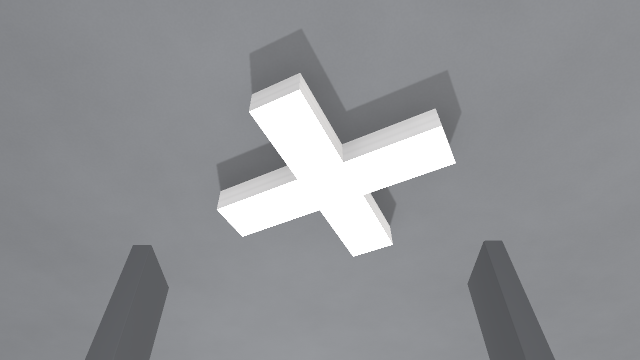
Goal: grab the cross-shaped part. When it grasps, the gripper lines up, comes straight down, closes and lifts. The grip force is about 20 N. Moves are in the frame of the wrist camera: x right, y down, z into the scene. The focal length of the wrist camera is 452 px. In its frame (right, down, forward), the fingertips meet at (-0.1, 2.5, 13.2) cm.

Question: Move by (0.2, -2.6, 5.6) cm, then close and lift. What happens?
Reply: It's held firmly, and lifts cleanly.
